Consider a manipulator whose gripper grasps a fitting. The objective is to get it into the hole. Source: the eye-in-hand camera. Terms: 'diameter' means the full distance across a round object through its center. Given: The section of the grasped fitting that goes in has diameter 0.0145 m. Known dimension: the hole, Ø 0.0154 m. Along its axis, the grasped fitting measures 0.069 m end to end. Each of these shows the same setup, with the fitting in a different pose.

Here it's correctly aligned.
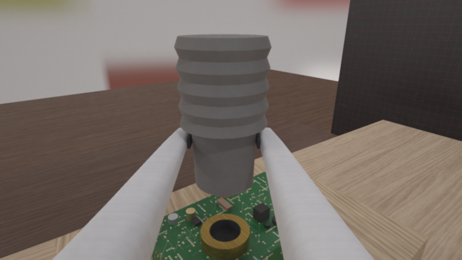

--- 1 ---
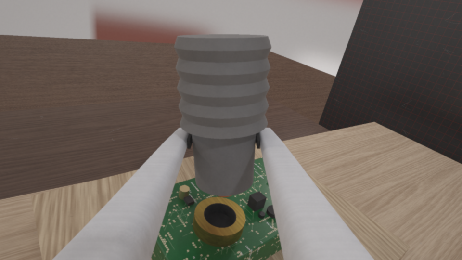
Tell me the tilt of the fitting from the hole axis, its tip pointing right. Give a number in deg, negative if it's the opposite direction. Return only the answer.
10.8

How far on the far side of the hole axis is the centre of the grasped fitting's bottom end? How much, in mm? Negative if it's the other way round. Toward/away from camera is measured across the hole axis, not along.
3.0

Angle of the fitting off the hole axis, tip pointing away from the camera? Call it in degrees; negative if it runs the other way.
-4.2

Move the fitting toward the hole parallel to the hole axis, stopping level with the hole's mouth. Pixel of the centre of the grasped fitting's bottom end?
[220, 210]

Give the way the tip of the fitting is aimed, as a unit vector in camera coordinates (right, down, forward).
[0.00, 0.93, 0.37]

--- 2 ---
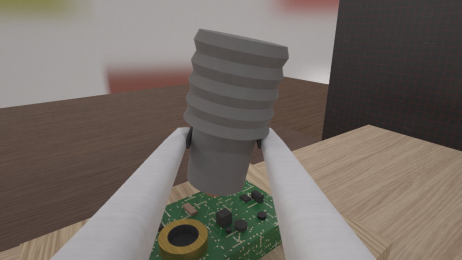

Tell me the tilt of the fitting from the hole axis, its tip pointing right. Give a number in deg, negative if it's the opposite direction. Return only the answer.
-10.8

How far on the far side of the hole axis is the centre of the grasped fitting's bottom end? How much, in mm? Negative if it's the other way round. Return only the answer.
-3.3

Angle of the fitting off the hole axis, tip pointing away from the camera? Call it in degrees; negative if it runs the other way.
2.0

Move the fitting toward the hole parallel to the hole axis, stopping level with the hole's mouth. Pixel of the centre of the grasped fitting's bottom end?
[214, 236]

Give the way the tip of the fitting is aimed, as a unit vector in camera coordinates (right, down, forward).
[-0.19, 0.92, 0.35]

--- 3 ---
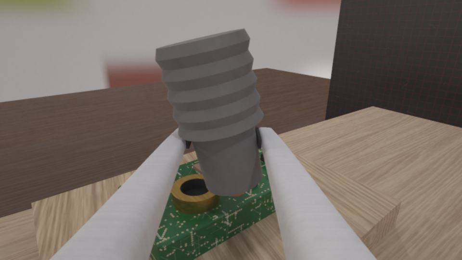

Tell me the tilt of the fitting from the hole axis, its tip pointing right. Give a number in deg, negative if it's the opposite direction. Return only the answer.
11.9

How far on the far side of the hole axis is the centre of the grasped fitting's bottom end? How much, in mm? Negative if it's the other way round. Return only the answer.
-11.2

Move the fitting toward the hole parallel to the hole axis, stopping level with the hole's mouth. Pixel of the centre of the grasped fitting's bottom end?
[236, 198]

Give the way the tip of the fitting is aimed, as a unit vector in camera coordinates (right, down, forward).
[0.21, 0.91, 0.36]
